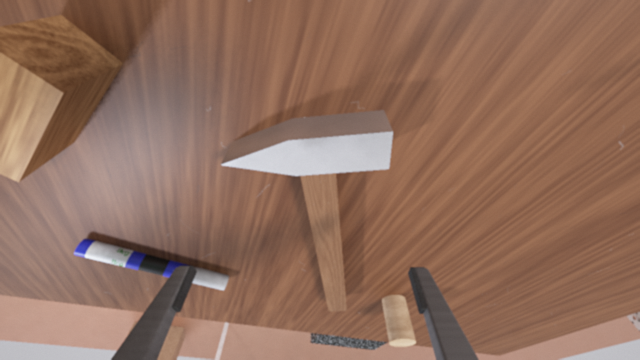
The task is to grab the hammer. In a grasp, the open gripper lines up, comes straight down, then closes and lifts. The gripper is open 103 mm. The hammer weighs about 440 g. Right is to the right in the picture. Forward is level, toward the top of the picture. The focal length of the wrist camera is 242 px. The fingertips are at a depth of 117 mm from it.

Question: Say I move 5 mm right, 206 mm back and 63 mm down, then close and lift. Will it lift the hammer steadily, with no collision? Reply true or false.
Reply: false
